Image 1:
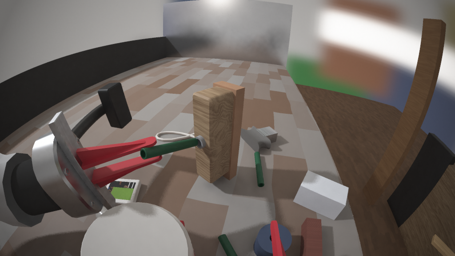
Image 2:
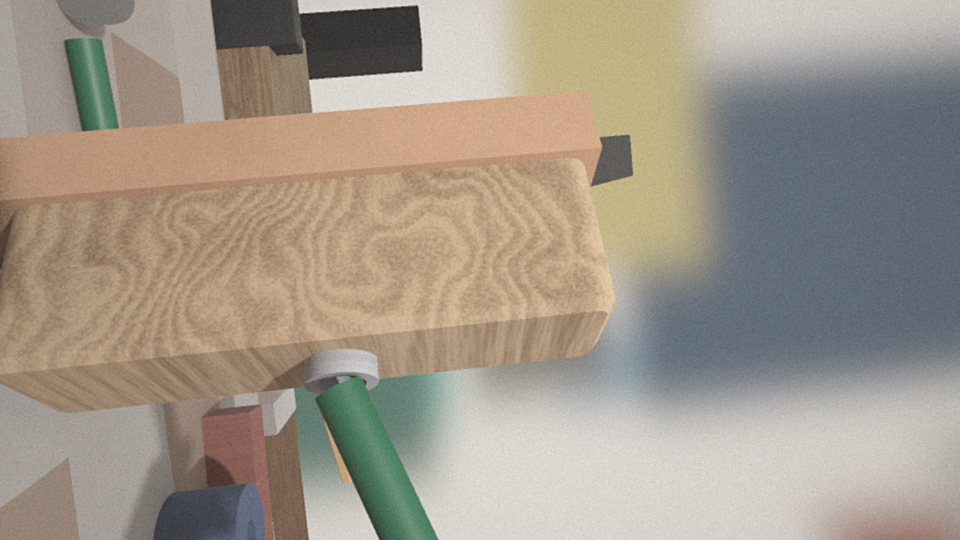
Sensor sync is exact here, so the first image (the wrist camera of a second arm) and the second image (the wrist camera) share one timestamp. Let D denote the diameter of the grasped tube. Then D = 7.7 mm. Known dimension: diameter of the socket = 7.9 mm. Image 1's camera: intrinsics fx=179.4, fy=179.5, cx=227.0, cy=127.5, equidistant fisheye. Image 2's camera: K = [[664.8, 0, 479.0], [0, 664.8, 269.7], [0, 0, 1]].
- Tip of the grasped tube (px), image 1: (194, 142)
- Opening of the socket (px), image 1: (198, 142)
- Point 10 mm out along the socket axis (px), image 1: (189, 147)
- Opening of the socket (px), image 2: (341, 384)
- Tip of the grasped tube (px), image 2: (338, 388)
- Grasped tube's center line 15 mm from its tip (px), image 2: (380, 478)
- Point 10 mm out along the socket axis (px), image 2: (343, 447)
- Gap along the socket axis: 1.7 mm
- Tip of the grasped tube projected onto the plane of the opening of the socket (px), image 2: (338, 377)
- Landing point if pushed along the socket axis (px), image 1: (196, 141)
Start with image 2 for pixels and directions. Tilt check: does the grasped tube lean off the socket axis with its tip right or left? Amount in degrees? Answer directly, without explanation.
23 degrees left
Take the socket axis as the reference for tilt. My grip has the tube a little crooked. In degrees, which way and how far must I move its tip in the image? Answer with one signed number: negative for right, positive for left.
-23°
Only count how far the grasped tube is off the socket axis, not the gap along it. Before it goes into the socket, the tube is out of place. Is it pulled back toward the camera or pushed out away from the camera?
Pulled back
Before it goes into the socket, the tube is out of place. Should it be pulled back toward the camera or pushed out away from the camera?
Pushed out
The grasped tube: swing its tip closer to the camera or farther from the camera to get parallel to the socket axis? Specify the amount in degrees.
8 degrees farther
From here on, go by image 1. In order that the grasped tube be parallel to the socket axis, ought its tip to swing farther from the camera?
No
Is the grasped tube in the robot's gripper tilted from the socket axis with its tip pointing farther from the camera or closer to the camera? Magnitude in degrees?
23 degrees farther
